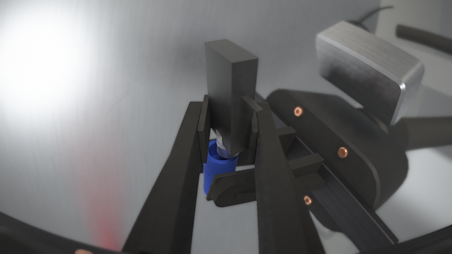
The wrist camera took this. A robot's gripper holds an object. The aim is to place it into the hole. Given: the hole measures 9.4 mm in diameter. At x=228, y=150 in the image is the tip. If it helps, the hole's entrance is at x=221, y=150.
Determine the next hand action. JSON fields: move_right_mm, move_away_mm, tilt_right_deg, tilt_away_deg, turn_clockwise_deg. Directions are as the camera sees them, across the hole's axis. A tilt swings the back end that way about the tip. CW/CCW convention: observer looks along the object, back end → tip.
{"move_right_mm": -2.5, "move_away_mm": -0.1, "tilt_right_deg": 5, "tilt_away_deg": 0, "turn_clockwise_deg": 0}
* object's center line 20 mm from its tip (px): x=228, y=103
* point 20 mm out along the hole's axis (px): x=225, y=104
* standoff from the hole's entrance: 0.5 mm
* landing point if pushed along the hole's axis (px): x=228, y=151
